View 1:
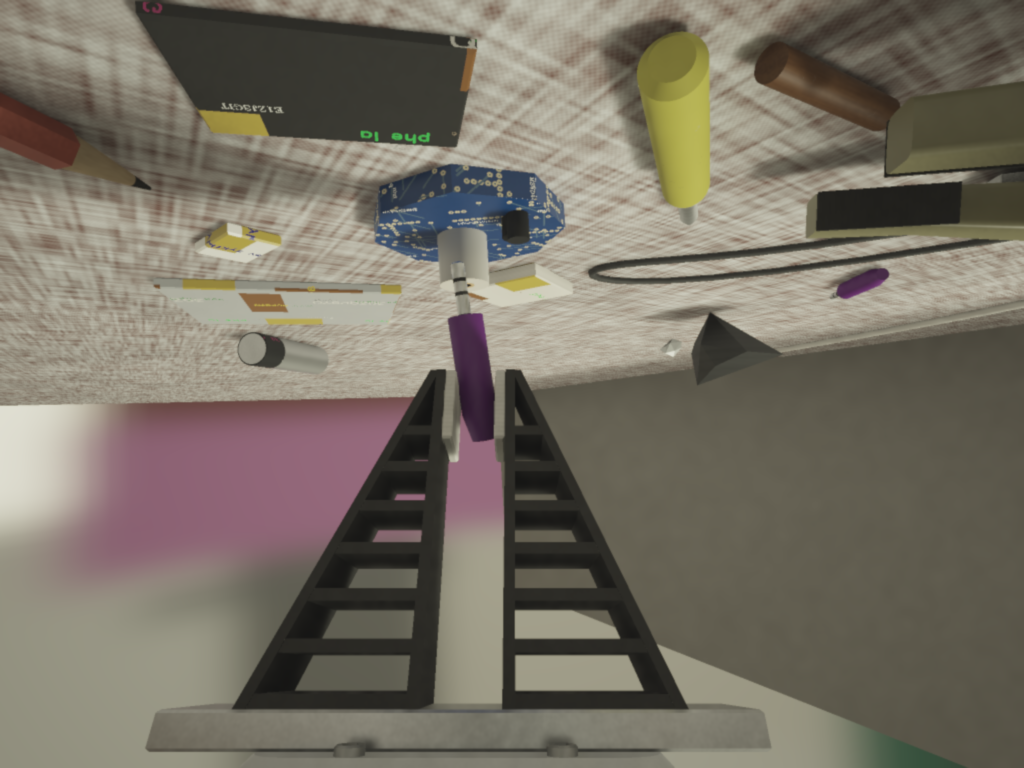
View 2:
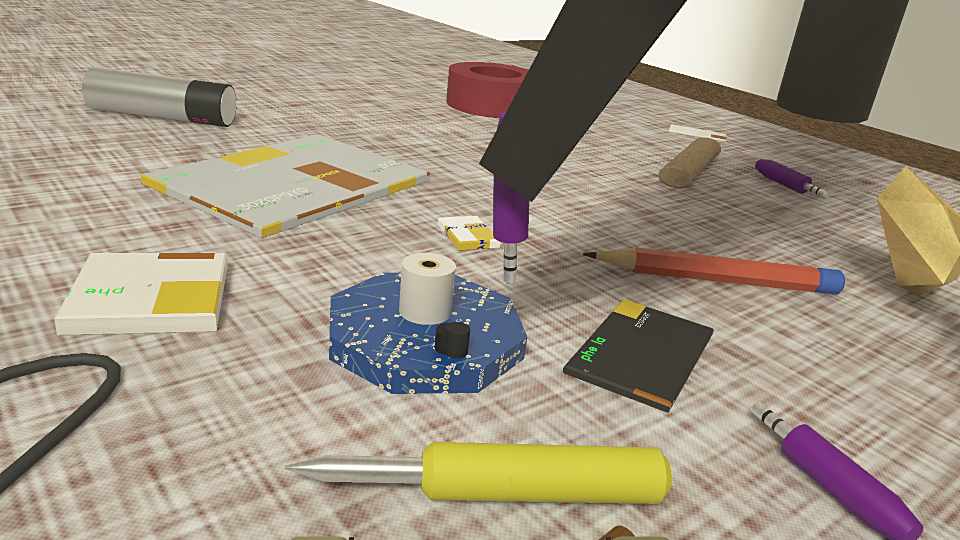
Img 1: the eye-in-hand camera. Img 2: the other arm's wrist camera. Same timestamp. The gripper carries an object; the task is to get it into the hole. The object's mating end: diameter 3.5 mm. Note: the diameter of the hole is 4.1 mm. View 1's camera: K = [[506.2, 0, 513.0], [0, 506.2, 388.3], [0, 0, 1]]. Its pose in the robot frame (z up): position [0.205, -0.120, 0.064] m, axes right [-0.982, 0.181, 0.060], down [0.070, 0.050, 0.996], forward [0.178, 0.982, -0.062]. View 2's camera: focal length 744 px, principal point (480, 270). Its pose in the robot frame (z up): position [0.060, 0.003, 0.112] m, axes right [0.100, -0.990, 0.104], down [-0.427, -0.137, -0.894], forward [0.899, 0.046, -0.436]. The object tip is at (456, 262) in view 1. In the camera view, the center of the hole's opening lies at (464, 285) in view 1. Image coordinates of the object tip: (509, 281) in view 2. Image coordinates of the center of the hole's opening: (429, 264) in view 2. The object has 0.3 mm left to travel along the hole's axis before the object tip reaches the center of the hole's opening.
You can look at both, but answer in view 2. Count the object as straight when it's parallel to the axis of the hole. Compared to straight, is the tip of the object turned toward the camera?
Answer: No
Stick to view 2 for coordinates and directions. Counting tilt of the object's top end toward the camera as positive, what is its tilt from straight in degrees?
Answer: 3.8°
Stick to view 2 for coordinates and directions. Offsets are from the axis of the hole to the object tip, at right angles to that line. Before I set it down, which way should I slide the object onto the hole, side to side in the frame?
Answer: Left
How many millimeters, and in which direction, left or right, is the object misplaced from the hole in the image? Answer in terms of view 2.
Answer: 23 mm, right
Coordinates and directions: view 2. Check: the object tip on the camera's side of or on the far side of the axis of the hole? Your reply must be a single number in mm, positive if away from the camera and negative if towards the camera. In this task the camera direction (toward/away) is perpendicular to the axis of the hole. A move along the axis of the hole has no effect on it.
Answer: -6
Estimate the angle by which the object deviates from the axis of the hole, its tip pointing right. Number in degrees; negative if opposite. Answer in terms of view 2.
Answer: 6.1
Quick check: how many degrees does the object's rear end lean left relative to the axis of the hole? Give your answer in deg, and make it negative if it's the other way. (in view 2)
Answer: 6.1
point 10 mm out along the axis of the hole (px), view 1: (466, 318)
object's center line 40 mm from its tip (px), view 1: (480, 415)
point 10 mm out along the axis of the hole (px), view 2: (431, 231)
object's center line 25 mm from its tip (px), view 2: (511, 196)
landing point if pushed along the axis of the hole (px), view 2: (509, 282)
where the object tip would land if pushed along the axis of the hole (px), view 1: (456, 261)
